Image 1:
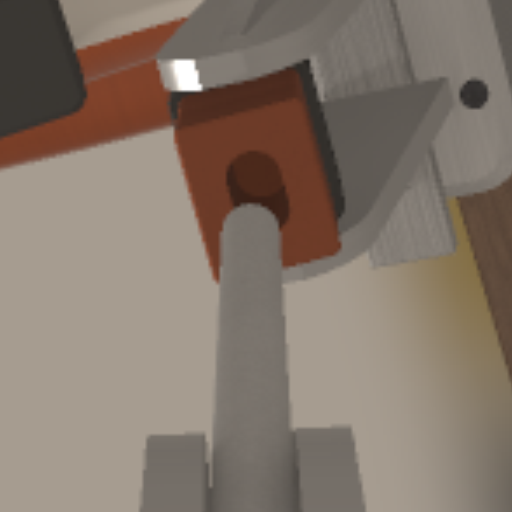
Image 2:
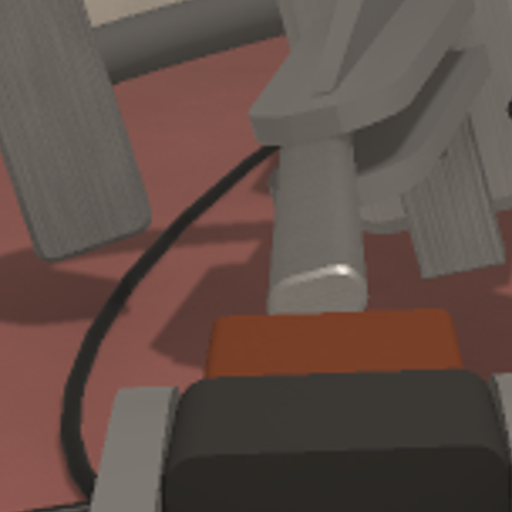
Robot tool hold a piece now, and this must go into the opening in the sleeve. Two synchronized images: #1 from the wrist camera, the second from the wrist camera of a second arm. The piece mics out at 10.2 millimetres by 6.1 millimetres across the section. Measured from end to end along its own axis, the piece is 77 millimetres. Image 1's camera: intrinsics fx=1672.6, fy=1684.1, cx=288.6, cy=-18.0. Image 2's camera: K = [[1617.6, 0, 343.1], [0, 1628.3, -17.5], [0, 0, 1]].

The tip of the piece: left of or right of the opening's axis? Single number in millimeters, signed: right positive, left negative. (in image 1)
-0.9
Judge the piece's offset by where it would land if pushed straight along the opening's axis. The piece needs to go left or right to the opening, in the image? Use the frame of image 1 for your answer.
Right
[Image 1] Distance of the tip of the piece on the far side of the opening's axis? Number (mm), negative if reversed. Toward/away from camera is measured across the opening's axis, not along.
-1.2
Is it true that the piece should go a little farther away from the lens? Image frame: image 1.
Yes
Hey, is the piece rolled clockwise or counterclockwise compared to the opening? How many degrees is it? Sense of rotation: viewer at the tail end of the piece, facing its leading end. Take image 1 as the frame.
clockwise, 13°
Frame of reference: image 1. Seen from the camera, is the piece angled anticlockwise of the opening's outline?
No
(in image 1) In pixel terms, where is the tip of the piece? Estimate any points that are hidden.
x=251, y=248
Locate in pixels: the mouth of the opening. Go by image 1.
x=258, y=193
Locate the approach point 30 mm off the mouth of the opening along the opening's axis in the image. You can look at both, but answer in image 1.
x=259, y=277
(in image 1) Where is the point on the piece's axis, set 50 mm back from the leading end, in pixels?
x=253, y=456
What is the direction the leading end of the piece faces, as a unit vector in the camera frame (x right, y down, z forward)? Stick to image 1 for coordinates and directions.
[-0.02, -0.16, 0.99]
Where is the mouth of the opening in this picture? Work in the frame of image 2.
x=334, y=403
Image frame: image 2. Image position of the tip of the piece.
x=317, y=302
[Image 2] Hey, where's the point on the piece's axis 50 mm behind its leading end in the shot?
x=316, y=173
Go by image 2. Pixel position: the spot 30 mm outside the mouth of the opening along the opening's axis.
x=330, y=287
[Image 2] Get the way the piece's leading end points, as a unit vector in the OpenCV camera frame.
[0.02, 0.14, -0.99]
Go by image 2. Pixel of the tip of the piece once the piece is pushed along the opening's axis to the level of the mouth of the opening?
x=318, y=397
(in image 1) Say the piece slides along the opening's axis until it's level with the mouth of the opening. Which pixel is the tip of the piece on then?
x=250, y=184
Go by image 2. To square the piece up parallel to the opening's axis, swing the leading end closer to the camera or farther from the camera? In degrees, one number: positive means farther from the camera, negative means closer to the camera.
0
